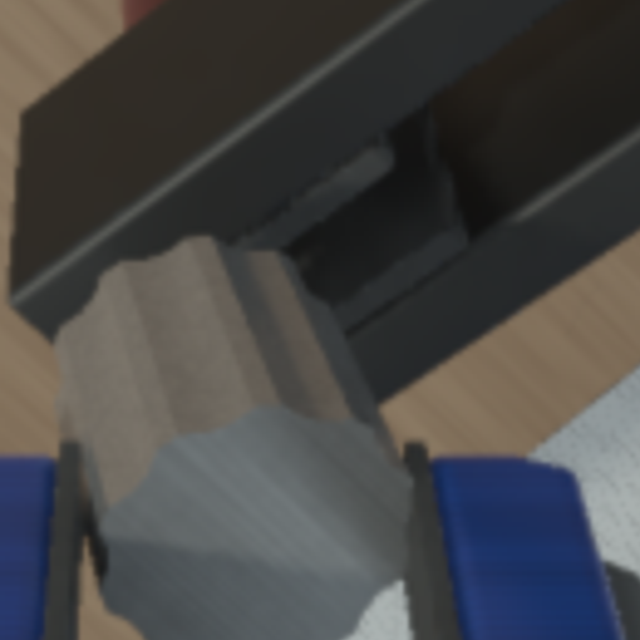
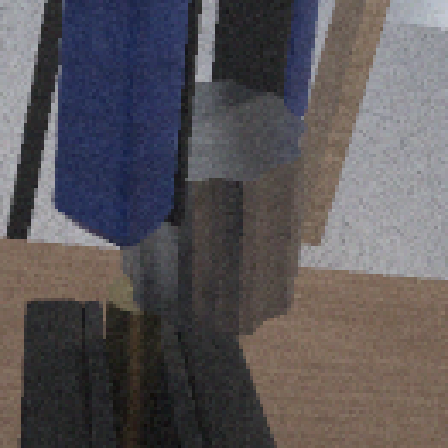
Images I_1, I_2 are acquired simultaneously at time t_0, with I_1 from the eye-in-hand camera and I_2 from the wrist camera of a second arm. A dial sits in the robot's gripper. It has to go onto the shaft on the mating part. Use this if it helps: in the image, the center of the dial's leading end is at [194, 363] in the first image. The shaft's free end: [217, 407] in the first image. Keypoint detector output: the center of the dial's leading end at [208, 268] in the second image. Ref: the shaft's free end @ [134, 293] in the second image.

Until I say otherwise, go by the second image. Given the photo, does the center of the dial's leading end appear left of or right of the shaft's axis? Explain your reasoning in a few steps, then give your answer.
Leading end at [208, 268], shaft at [134, 293]
Gap along the axis ≈ 4.7 mm
Pushed straight on, it lands at [205, 315]
Its miss has a component of 71.5 px right
Scale that way ≈ 11.43 px/mm
Offset = 71.5 / 11.43 = 6.3 mm
Answer: right
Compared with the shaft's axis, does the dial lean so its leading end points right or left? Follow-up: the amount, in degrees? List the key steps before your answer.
Leading end at [208, 268]
10 mm back along its center line: [208, 171]
If it were straight, that would be at [215, 163]
The difference has a component of 6.4 px left
At about 12.53 px/mm, that's 6.4 / 12.53 = 0.5 mm
Its tail end leans asin(0.5 / 10) = 3° that way, so its leading end points right
Answer: right, 3°
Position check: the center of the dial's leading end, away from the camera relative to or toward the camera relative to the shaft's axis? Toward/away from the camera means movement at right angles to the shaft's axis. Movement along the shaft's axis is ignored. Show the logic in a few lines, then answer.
The second image: leading end at [208, 268], shaft at [134, 293]
The first image: leading end at [194, 363], shaft at [217, 407]
Let g be the gap along the axis, d the offset away from the second image's camera, and s the offset to the right in the second image
s ≈ 6.3 mm
In the second image it looks 2.5 mm out along the axis: 0.79 g + 0.61 d - 0.03 s = 2.5
In the first image it looks -0.8 mm across the axis (right is positive): -0.92 d - 0.38 s = -0.8
Solving: g = 4.7 mm, d = -1.7 mm
Answer: toward
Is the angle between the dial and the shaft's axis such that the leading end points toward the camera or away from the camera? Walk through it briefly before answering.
If it were straight, the dial would be seen about 54° from end-on
It's seen about 48° from end-on
Its tail end leans 54 - 48 = 6° toward the camera, so its leading end points away from the camera
Answer: away
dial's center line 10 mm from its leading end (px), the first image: [237, 484]
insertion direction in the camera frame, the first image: [-0.07, -0.43, 0.90]
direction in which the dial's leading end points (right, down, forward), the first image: [-0.19, -0.41, 0.89]
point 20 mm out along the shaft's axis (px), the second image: [142, 89]
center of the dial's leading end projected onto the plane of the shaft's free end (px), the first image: [187, 311]
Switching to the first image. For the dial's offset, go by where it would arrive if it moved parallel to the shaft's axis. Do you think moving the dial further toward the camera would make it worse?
Yes
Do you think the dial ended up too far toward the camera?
Yes
